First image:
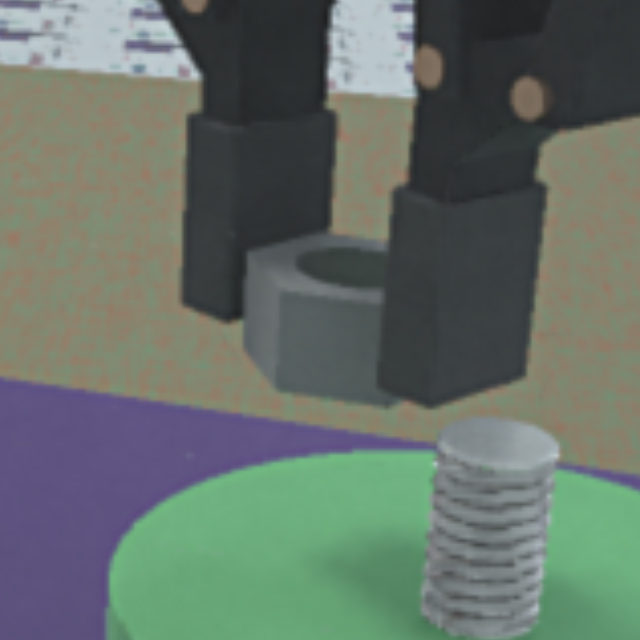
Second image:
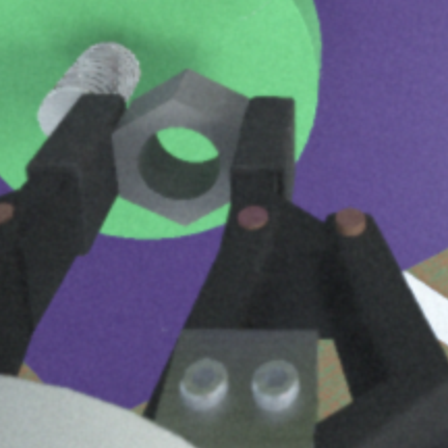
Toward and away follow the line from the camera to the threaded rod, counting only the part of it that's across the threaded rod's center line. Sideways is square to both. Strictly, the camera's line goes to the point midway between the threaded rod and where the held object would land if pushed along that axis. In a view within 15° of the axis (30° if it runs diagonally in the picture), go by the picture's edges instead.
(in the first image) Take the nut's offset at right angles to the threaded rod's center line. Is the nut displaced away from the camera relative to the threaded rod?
Yes
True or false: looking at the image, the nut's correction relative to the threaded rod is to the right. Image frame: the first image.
True
